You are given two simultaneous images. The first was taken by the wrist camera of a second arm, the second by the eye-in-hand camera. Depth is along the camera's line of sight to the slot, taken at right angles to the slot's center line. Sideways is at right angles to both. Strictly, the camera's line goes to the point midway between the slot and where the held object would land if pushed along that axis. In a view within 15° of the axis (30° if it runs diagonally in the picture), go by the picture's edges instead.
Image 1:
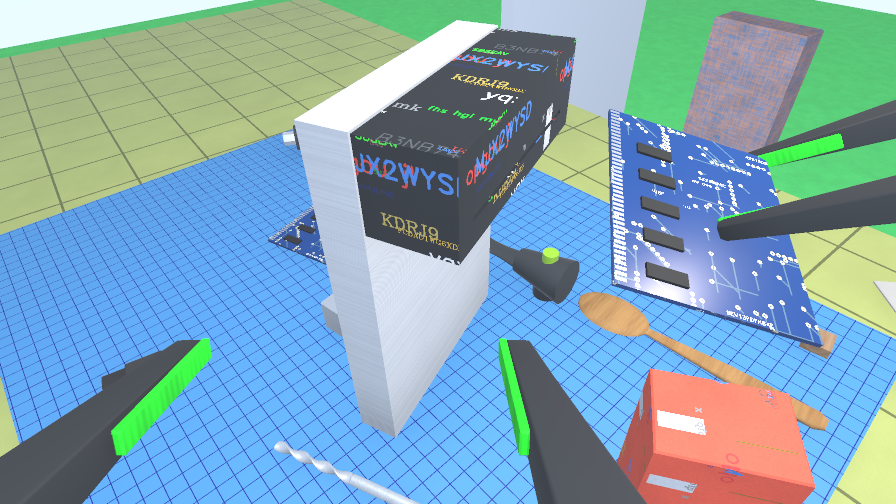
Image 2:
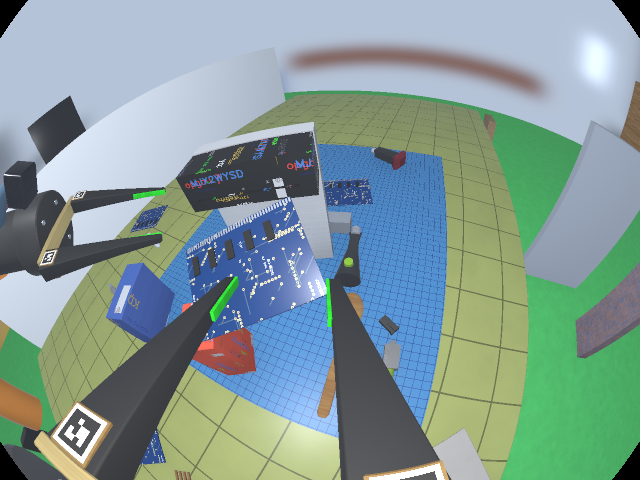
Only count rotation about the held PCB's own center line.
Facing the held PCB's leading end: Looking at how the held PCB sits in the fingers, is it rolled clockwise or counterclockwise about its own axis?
clockwise
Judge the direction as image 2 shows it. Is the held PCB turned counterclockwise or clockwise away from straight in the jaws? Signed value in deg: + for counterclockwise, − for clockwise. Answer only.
+13
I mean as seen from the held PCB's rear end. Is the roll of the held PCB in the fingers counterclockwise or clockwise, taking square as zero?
counterclockwise
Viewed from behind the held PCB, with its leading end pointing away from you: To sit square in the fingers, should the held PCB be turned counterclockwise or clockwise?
clockwise
